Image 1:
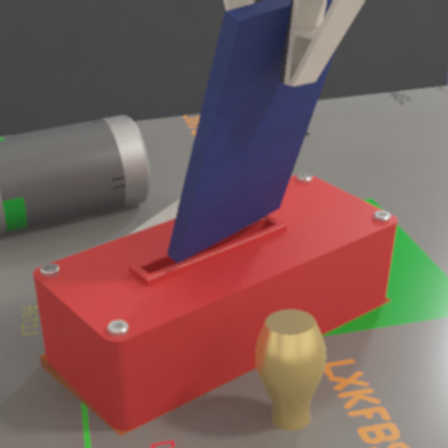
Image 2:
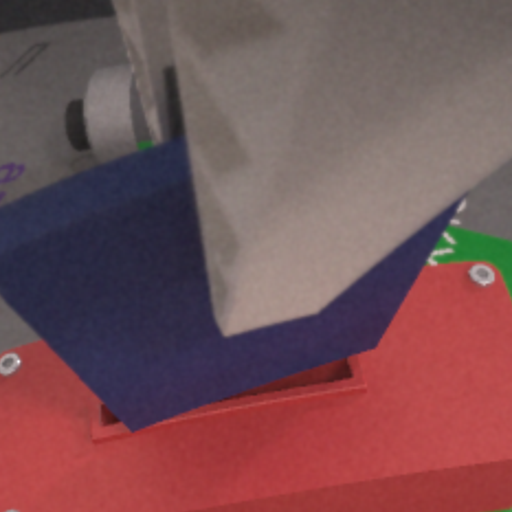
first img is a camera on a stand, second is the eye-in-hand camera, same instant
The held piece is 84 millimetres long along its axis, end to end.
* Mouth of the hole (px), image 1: [211, 244]
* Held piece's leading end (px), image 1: [226, 230]
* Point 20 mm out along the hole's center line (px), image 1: [210, 191]
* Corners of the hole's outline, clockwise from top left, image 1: [140, 266], [265, 218], [276, 223], [149, 273]
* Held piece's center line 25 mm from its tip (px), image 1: [244, 171]
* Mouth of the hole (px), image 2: [222, 388]
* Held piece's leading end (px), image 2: [250, 376]
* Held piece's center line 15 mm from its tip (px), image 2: [250, 355]
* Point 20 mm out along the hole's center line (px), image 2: [206, 338]
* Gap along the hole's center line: 3.3 mm
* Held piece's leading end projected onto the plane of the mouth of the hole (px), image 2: [252, 384]
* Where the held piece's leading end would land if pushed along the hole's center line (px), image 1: [226, 238]
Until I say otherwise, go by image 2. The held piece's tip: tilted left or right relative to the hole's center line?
Left
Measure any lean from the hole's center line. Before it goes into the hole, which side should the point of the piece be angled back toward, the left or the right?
It should be angled back toward the right.
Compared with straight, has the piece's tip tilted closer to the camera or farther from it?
Farther from the camera.
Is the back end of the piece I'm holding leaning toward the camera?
Yes.
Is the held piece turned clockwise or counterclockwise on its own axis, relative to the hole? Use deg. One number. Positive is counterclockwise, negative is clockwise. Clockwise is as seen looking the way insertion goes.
11
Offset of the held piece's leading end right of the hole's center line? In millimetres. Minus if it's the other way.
6.4
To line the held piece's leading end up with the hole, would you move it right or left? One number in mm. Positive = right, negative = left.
-6.4
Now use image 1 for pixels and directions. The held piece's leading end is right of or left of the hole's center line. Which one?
Right
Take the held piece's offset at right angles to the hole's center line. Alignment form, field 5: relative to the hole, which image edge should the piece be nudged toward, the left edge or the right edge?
Left edge
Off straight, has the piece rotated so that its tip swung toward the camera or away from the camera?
Away from the camera
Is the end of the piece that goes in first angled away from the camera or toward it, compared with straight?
away
